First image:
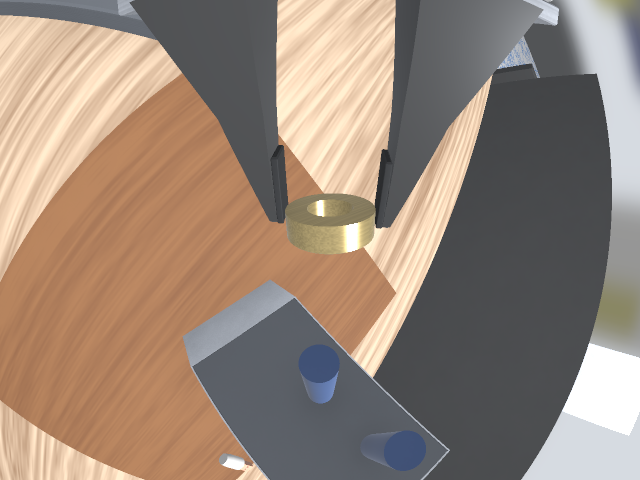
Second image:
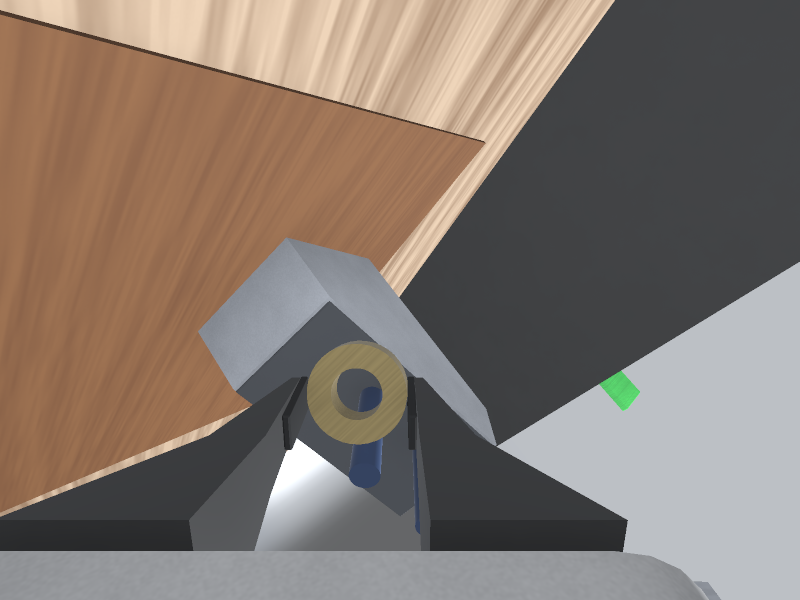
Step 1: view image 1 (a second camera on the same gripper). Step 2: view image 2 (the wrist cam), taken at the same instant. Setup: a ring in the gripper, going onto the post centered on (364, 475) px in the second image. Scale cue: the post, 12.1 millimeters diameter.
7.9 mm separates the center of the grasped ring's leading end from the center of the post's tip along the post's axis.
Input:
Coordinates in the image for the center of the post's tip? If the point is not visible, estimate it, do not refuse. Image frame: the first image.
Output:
[319, 363]

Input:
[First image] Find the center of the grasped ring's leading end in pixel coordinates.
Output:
[330, 232]

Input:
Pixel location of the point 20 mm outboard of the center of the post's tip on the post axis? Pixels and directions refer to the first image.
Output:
[317, 341]

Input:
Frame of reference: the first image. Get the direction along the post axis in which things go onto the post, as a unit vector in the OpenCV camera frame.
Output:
[0.01, 0.65, 0.76]

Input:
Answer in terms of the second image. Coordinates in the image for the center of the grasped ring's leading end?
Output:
[360, 387]

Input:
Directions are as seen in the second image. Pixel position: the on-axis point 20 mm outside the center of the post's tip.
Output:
[360, 519]

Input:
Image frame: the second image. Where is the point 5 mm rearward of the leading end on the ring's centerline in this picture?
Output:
[358, 391]

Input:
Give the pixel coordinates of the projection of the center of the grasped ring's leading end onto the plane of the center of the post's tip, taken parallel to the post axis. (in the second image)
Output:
[362, 374]

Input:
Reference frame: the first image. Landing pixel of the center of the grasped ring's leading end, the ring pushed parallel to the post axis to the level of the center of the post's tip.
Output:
[330, 246]

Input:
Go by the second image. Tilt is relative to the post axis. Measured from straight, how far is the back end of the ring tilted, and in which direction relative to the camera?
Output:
20.8°, toward the camera

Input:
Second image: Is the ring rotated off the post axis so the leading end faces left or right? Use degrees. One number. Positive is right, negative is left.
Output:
5.8

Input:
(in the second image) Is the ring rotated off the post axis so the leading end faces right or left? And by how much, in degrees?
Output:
5.8 degrees right

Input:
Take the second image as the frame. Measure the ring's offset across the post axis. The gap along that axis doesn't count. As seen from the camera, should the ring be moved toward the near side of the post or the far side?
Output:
far

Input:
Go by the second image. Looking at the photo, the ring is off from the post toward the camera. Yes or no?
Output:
Yes

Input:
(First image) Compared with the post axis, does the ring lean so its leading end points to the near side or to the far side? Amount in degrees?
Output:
21.4 degrees to the near side

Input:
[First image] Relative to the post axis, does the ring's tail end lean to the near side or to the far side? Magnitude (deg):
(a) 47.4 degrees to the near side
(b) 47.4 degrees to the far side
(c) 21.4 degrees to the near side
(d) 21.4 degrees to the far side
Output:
d
